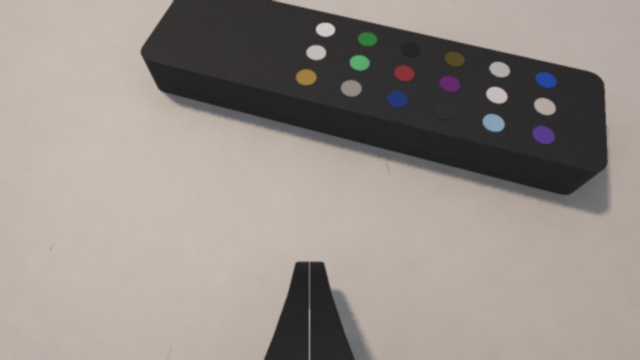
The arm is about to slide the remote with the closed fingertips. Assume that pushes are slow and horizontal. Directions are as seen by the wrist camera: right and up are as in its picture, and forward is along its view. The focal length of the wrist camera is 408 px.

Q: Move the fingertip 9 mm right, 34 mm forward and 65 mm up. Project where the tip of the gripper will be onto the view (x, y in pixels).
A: (335, 71)

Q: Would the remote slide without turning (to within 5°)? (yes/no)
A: no

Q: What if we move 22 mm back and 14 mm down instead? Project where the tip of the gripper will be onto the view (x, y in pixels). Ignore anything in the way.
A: (307, 348)
